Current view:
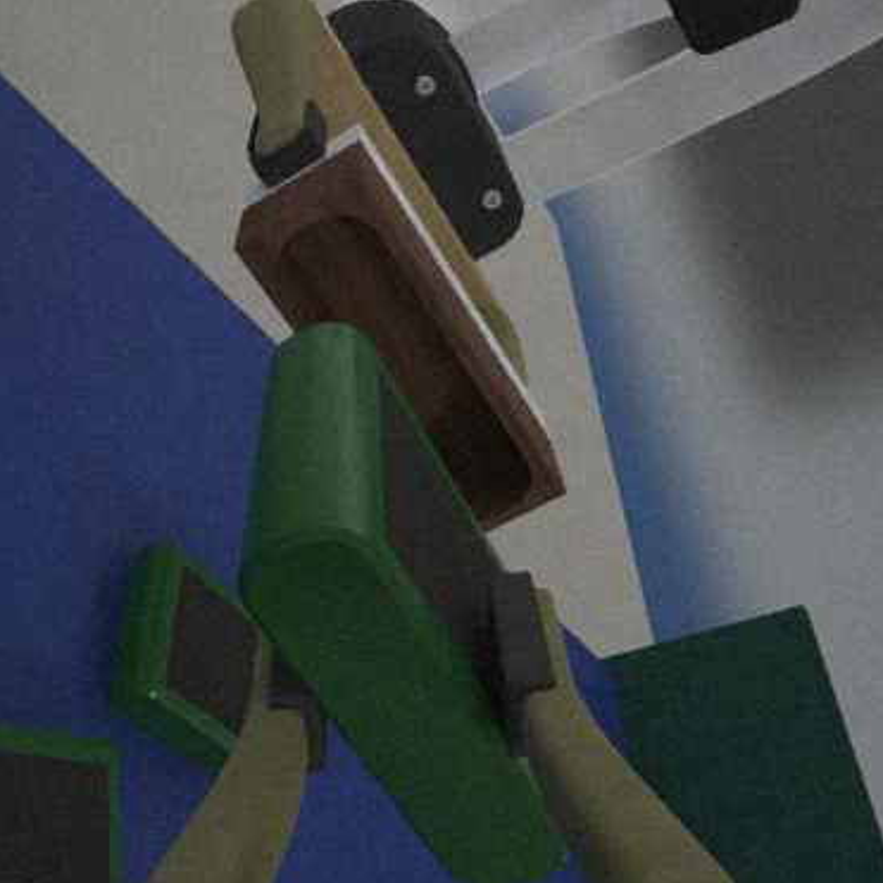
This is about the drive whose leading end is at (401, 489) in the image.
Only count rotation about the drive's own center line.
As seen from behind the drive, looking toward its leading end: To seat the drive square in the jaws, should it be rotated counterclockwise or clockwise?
Clockwise

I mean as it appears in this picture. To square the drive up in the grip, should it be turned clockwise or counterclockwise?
Clockwise
